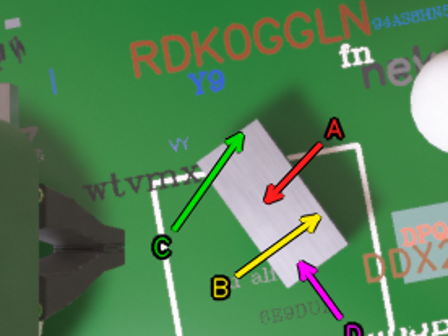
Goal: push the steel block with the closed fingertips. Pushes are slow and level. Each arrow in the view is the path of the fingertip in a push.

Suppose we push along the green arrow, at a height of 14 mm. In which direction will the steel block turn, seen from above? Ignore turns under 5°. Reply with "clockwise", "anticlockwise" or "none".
clockwise

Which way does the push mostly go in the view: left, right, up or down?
up

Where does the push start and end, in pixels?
From (174, 228) to (240, 135)
